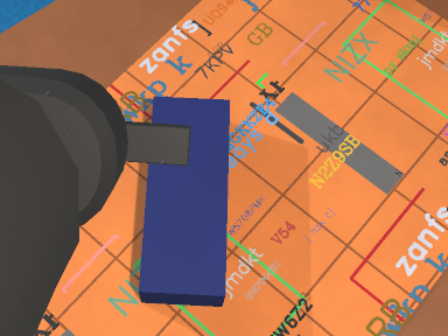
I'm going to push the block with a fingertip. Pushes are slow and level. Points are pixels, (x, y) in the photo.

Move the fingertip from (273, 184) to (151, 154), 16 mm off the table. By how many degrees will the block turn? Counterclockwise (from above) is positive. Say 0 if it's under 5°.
39
